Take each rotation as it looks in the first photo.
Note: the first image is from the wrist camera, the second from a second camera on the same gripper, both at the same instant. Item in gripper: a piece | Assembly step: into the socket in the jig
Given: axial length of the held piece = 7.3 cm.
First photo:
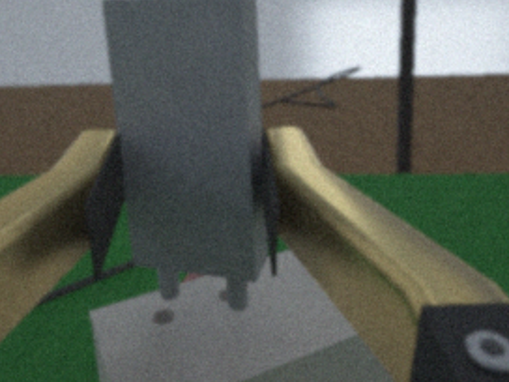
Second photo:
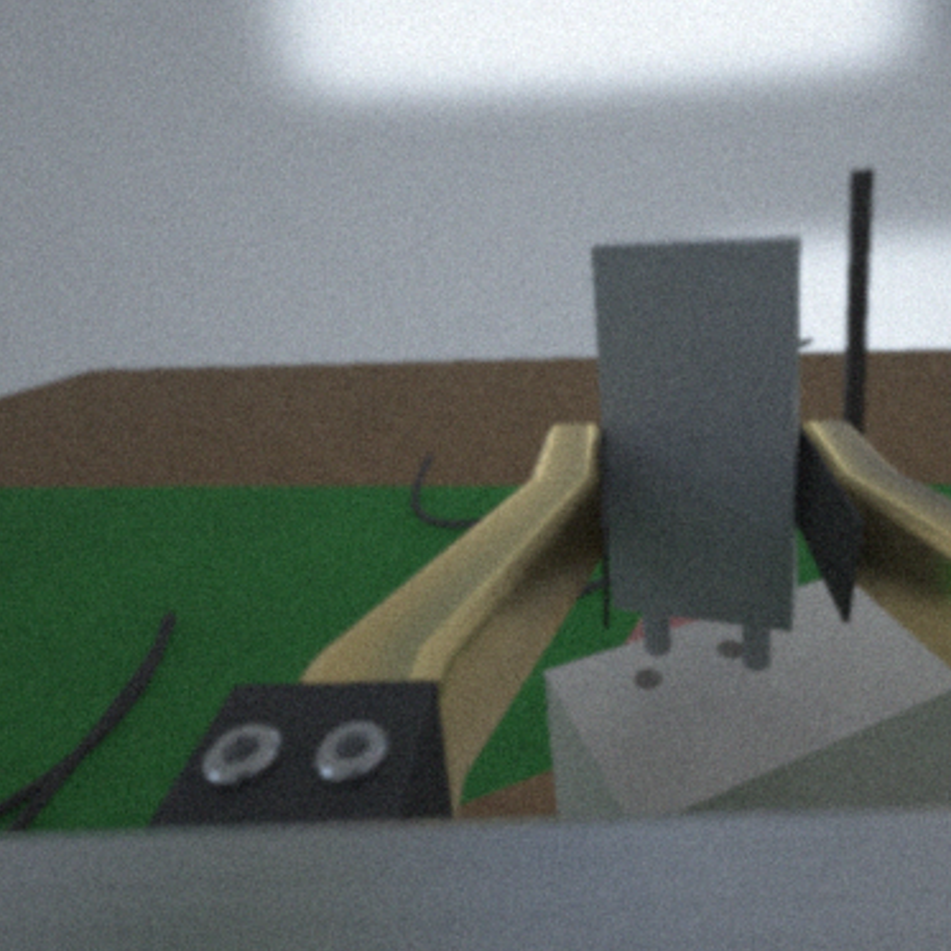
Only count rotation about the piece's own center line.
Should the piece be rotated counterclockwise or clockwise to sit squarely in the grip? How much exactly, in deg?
Counterclockwise, 19.2°
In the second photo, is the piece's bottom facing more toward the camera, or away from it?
Away
